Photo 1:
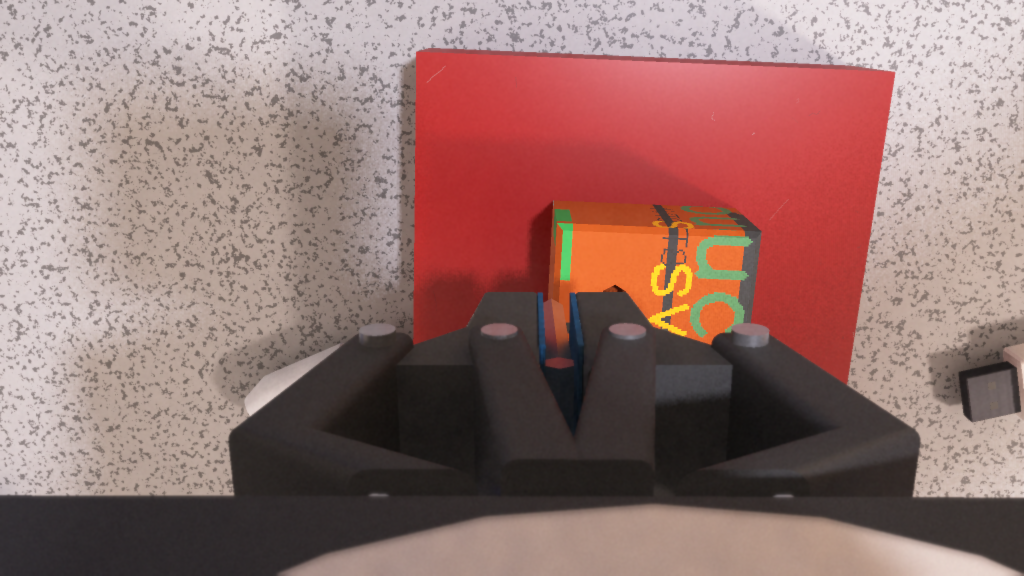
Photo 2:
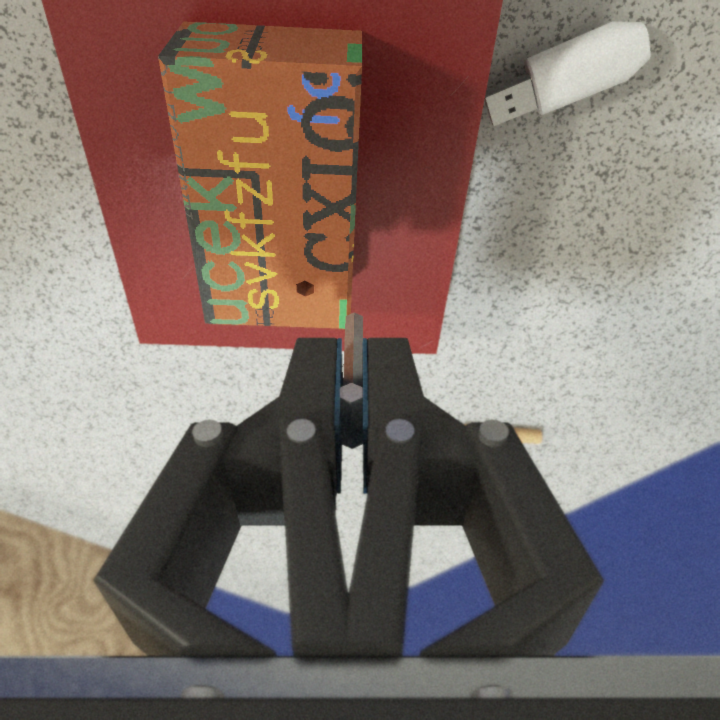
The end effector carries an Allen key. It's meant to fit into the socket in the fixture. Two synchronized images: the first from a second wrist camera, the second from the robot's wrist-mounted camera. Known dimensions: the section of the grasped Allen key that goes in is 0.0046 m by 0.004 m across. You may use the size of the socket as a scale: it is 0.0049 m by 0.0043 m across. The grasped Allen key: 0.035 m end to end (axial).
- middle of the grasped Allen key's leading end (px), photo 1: (551, 310)
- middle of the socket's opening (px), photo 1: (614, 297)
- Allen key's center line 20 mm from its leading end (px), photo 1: (555, 348)
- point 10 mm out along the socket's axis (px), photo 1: (619, 314)
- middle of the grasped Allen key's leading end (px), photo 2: (354, 319)
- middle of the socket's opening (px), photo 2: (305, 288)
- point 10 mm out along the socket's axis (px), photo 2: (302, 315)
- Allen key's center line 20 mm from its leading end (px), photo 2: (353, 383)
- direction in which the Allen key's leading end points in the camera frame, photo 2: [0.01, -0.71, 0.71]
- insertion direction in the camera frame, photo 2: [0.00, -0.70, 0.72]
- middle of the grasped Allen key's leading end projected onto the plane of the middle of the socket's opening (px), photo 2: (354, 291)
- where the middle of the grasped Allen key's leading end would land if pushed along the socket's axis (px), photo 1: (549, 293)

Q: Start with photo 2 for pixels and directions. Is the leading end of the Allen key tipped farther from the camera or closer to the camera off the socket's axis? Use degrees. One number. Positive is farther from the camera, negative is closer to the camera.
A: -1.1

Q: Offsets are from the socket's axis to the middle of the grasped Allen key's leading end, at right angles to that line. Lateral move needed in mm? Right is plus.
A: -12.0 mm

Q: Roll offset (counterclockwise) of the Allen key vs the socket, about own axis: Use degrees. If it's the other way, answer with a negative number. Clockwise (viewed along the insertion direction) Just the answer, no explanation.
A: +2.6

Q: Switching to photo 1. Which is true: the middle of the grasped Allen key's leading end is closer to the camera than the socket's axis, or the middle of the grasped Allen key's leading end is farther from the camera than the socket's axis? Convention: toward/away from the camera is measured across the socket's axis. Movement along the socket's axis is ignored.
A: closer

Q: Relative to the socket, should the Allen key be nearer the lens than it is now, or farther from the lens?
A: Farther

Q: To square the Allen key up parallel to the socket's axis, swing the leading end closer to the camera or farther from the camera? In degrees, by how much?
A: 1.0° closer
